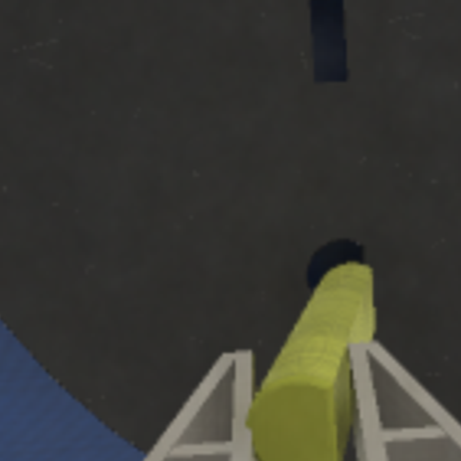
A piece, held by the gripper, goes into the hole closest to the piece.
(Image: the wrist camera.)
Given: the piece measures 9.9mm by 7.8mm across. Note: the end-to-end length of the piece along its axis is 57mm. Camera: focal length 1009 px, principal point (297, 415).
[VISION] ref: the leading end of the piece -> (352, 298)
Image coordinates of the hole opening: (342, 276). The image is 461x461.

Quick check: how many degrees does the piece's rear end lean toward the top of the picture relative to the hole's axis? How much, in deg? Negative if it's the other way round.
-1
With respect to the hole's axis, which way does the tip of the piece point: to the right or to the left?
right
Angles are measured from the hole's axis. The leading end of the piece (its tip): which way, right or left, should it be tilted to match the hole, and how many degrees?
Left, 8°
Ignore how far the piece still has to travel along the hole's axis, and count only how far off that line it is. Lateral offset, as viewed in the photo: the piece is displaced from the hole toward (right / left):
Right
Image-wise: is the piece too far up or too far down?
Too far down
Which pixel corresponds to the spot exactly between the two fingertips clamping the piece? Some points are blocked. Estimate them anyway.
(302, 385)
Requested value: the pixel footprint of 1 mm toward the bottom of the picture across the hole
6.8
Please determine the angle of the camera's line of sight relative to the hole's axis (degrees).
10 degrees
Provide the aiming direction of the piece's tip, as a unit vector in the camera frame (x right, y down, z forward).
[0.13, -0.31, 0.94]
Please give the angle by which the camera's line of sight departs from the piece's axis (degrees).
12 degrees
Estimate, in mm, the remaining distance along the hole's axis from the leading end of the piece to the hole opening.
Can't tell exactly when looking along the axis: roughly 8 to 24 mm. A side view would settle it.
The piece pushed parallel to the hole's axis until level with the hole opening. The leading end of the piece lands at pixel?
(347, 284)
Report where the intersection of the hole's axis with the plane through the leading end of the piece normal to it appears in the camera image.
(347, 289)
